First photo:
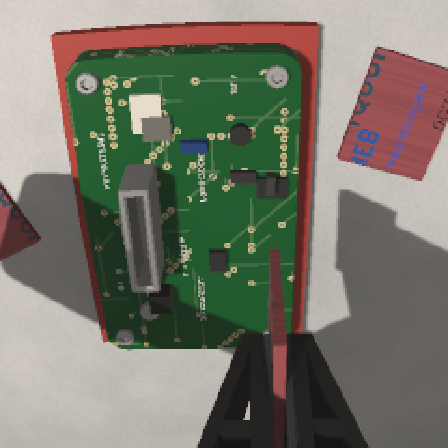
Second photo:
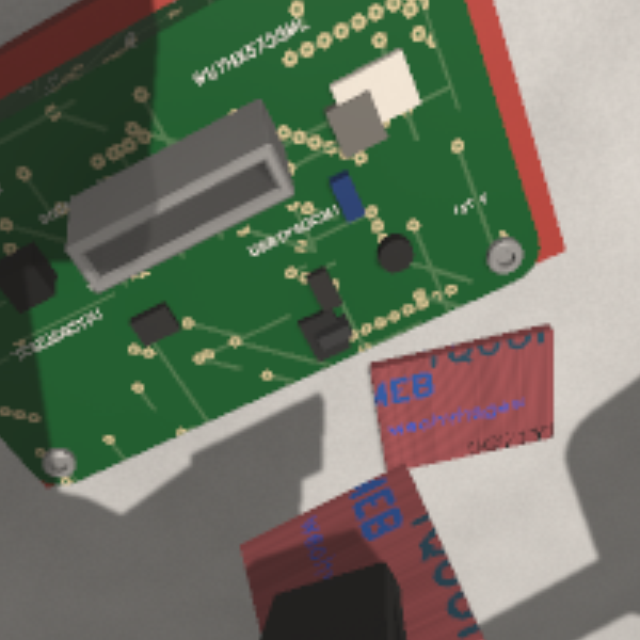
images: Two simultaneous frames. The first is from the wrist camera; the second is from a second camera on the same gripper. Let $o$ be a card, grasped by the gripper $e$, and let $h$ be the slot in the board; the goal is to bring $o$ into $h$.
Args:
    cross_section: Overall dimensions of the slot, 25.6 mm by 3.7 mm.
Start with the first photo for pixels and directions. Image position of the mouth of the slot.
(139, 244)
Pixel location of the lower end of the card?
(273, 299)
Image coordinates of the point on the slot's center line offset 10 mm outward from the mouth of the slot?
(133, 269)
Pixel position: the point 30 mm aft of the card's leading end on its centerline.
(278, 396)
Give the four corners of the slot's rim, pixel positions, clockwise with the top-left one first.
(125, 198), (141, 198), (151, 287), (137, 287)
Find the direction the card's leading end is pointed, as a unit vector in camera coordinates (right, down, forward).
[-0.01, -0.62, 0.79]
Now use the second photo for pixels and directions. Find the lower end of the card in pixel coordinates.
(324, 508)
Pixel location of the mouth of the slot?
(179, 223)
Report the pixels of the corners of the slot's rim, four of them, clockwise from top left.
(84, 256), (264, 163), (277, 189), (100, 279)
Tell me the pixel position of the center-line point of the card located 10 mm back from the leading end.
(341, 559)
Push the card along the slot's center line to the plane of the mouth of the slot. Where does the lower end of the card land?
(301, 394)
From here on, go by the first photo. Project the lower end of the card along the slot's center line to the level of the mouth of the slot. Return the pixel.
(269, 233)
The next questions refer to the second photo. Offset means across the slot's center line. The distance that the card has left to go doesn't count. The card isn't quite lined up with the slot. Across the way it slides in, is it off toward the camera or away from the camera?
away
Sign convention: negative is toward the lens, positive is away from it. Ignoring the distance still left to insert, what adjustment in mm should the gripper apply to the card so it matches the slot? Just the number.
-28.3
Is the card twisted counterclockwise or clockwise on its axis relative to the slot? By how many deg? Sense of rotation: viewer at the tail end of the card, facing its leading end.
0 deg
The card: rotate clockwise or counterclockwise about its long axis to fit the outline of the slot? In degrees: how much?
0 deg
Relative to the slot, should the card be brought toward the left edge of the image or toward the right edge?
It should be brought toward the left edge.
